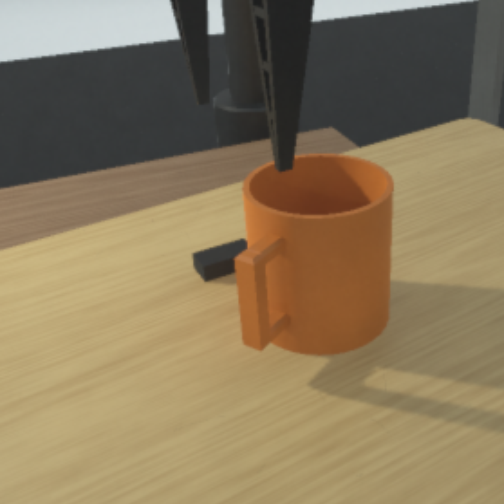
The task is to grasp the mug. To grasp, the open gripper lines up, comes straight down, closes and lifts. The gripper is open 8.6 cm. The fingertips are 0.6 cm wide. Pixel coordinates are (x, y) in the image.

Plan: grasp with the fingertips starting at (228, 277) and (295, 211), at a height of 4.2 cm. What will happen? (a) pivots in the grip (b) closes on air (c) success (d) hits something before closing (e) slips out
e
